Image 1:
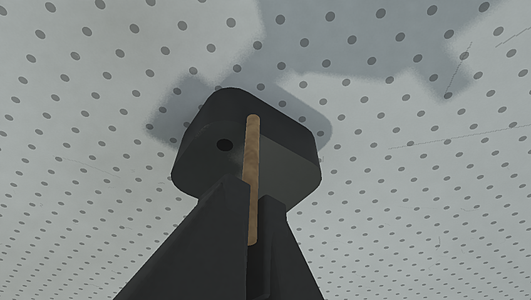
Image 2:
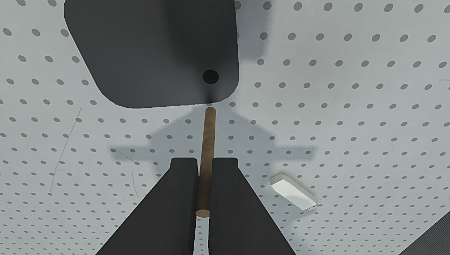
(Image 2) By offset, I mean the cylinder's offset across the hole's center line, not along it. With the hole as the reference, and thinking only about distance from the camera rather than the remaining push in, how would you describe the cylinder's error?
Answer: Further from the camera than the target

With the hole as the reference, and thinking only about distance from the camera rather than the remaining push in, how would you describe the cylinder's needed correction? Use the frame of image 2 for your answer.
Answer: Closer to the camera

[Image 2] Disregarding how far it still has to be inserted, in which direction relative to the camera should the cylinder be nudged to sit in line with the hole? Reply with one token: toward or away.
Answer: toward

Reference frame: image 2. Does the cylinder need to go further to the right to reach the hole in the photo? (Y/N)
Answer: N

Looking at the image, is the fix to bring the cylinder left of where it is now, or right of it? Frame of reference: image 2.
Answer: The fix is to bring it left.
